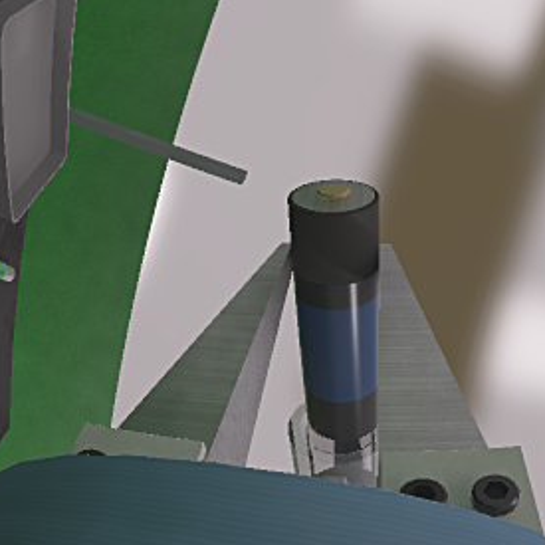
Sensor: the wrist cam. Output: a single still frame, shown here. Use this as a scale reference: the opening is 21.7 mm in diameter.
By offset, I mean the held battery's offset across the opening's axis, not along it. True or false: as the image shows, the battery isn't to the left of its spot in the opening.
True
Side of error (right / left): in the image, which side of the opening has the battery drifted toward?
Right
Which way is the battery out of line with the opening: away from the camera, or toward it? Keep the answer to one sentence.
It is out of line toward the camera.
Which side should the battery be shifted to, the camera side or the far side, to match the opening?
The far side, 7 mm.
